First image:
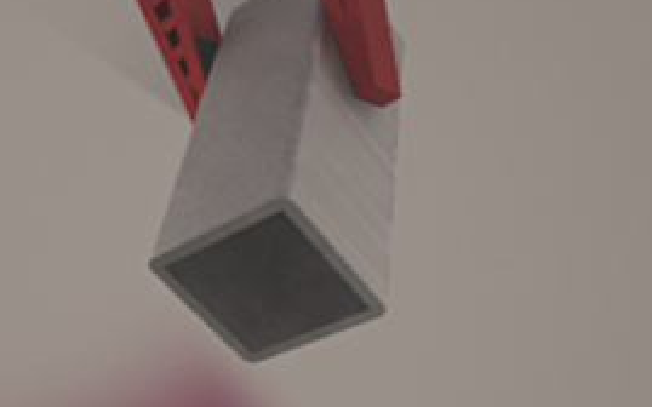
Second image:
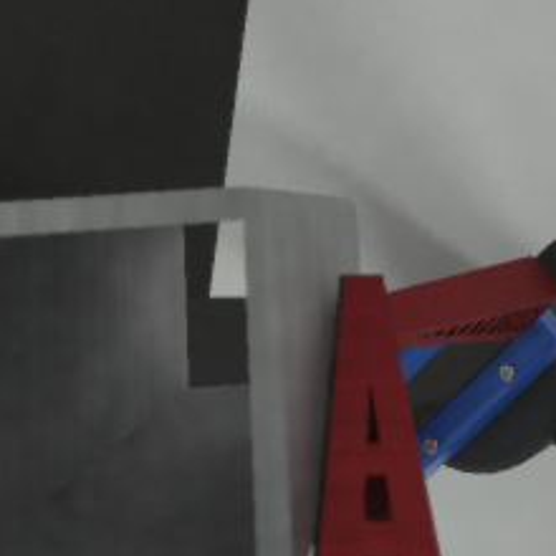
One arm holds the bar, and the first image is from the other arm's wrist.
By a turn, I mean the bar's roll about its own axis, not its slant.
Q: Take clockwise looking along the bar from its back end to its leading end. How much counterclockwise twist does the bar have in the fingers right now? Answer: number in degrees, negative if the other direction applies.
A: +3.8
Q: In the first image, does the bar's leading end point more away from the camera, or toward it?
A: toward
